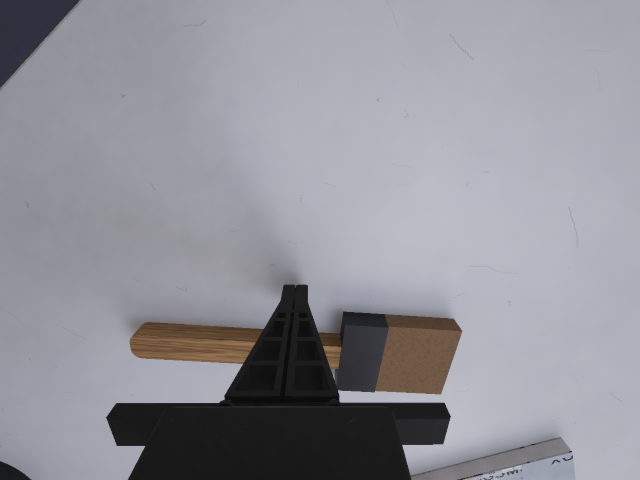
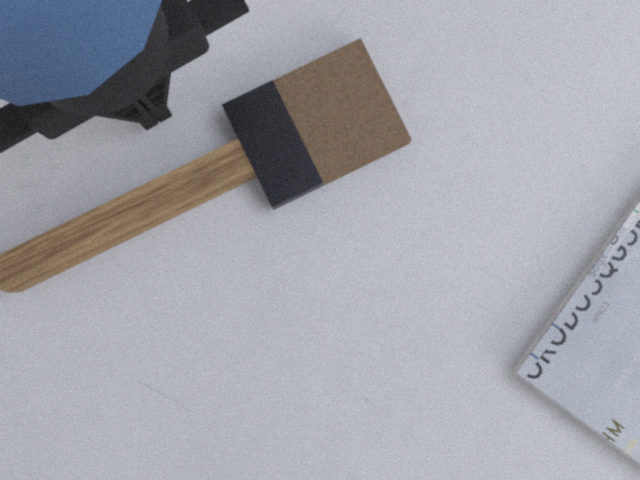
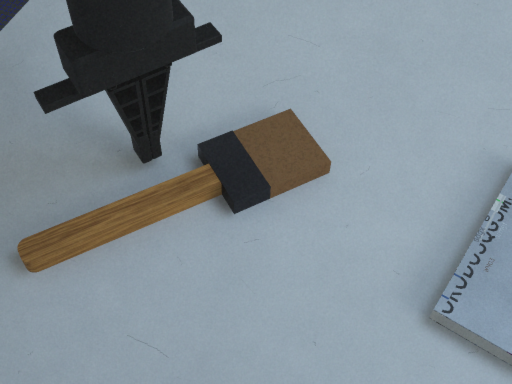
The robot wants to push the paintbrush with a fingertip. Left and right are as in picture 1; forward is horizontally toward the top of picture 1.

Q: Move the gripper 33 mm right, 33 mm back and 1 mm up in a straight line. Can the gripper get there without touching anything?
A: No.
